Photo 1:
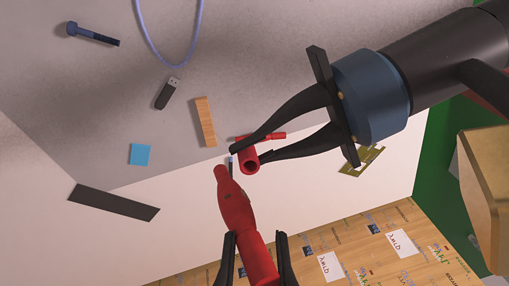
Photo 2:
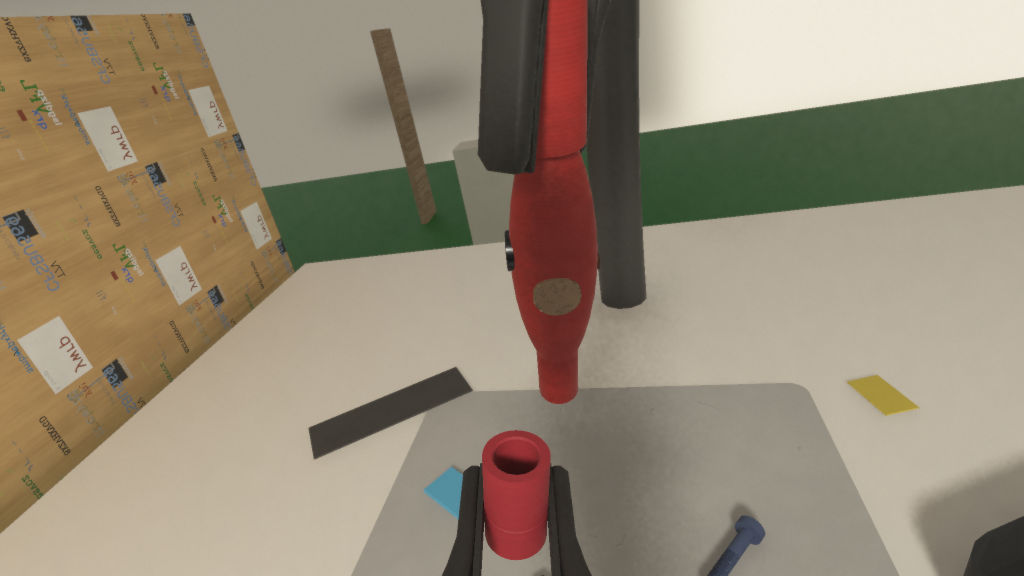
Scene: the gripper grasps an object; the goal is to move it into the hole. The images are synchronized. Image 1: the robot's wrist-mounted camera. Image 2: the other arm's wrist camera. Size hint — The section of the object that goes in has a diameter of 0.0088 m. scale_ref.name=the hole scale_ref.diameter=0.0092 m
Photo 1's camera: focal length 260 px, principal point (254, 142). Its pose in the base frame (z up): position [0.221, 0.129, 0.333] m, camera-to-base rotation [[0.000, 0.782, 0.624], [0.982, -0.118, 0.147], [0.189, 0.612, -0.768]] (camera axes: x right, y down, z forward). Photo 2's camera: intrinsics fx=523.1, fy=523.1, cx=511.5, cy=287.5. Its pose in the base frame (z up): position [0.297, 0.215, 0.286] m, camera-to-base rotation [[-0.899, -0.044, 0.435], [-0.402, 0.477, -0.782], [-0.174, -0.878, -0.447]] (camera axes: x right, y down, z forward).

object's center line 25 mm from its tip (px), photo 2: (555, 305)
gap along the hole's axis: 2.5 mm
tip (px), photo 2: (558, 389)

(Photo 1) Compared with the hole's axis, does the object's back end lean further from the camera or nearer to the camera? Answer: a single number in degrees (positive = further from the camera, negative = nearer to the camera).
1
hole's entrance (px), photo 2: (516, 454)
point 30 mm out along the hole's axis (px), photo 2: (517, 329)
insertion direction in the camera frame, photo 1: [-0.15, -0.47, 0.87]
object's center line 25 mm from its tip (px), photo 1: (229, 193)
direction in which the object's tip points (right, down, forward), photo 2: [0.08, 0.78, 0.62]
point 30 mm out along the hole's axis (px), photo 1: (256, 196)

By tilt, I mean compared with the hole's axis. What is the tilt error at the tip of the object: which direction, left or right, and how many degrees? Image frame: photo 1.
Left, 11°
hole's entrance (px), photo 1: (249, 166)
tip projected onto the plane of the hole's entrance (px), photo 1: (219, 167)

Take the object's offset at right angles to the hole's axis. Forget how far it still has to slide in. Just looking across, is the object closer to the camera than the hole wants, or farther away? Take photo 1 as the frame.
closer
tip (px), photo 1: (219, 169)
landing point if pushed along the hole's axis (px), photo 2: (558, 397)

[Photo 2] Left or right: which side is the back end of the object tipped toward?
Left

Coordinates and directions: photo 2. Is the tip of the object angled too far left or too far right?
Too far right
